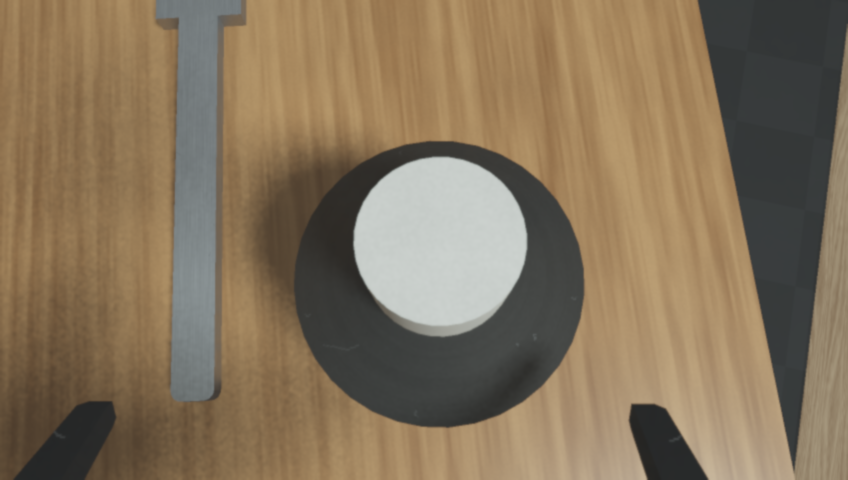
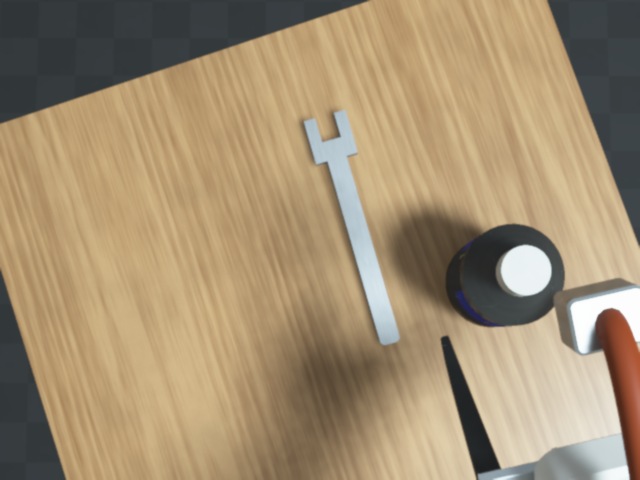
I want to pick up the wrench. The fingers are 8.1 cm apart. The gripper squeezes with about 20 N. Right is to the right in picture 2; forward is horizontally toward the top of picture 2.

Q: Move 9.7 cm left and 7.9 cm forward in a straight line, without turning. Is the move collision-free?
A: No
